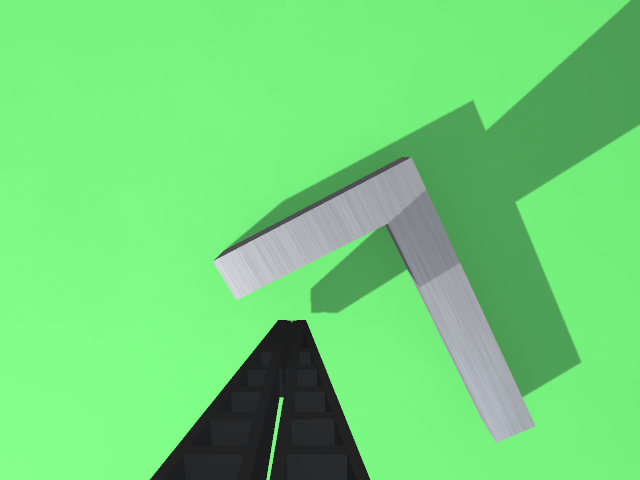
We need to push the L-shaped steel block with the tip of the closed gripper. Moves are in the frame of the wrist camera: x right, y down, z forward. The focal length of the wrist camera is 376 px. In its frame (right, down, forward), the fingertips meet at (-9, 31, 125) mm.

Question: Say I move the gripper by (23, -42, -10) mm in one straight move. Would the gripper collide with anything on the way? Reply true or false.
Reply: true
